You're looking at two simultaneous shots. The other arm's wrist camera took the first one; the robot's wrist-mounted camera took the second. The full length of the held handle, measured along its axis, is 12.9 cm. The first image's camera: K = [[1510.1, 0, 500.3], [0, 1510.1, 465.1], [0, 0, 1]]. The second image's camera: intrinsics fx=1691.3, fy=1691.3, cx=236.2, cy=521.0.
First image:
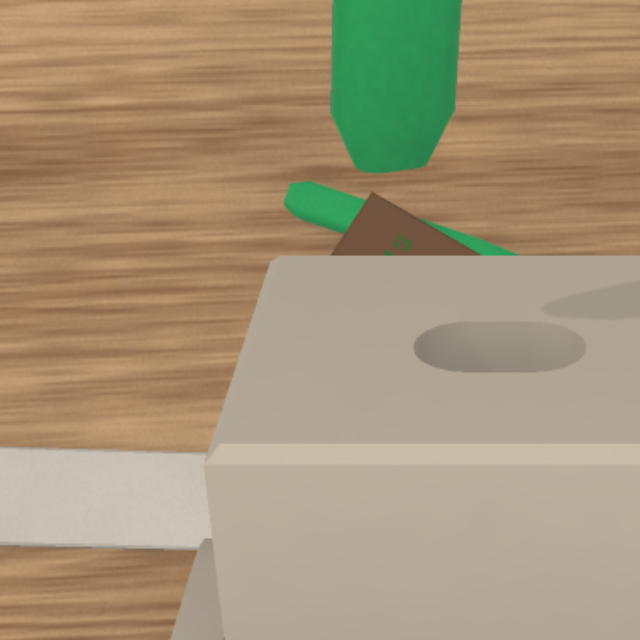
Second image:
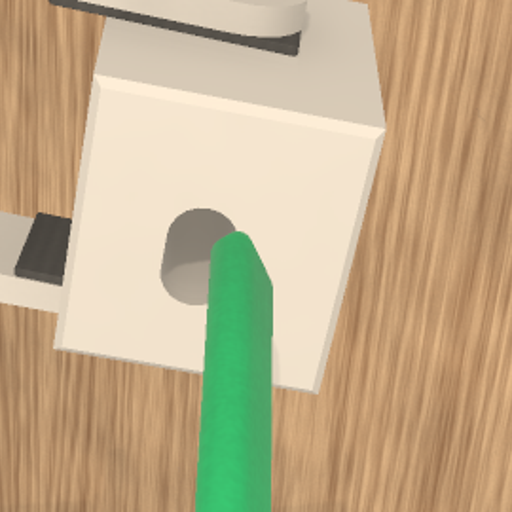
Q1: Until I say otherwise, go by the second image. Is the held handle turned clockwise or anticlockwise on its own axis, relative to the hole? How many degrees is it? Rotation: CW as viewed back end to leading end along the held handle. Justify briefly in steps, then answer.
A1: Across its leading end, its midline runs from (229, 257) to (255, 248)
Matched to the hole, that would run from (229, 250) to (256, 255)
So it's rolled about 34° anticlockwise
=> Anticlockwise, 34 degrees
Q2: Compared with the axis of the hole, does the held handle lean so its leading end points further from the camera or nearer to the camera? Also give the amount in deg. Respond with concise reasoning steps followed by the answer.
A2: If it were straight, the held handle would be seen about 26° from end-on
It's seen about 31° from end-on
Its back end leans 31 - 26 = 5° further from the camera, so its leading end points nearer to the camera
=> Nearer, 5 degrees
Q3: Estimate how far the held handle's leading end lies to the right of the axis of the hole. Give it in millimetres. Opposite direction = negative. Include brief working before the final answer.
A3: Leading end at (242, 252), hole at (199, 257)
Gap along the axis ≈ 12.8 mm
Pushed straight in, it lands at (243, 203)
Its miss has a component of 42.0 px to the right
Scale that way ≈ 8.48 px/mm
Offset = 42.0 / 8.48 = 5.0 mm
=> 5.0
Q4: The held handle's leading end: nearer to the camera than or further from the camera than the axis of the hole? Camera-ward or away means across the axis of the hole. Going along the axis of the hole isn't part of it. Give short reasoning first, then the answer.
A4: The second image: leading end at (242, 252), hole at (199, 257)
The first image: leading end at (391, 163), hole at (499, 346)
Let g be the gap along the axis, d the offset away from the second image's camera, and s the offset to the right in the second image
s ≈ 4.9 mm
In the second image it looks -0.9 mm out along the axis: 0.45 g + 0.89 d - 0.02 s = -0.9
In the first image it looks 13.2 mm out along the axis: 0.9 g + 0.06 d + 0.44 s = 13.2
Solving: g = 12.8 mm, d = -7.4 mm
=> Nearer
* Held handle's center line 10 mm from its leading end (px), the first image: (396, 25)
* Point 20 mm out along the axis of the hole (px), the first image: (499, 81)
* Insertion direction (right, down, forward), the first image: [0.00, 0.86, 0.51]
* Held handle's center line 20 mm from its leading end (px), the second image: (239, 355)
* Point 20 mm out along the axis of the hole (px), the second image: (193, 340)
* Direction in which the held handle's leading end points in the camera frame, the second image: [0.02, -0.64, 0.77]
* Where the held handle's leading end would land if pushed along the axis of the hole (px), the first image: (397, 323)
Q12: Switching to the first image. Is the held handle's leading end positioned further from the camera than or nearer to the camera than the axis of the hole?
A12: Further
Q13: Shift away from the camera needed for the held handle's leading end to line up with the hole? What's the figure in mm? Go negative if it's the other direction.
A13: -4.2
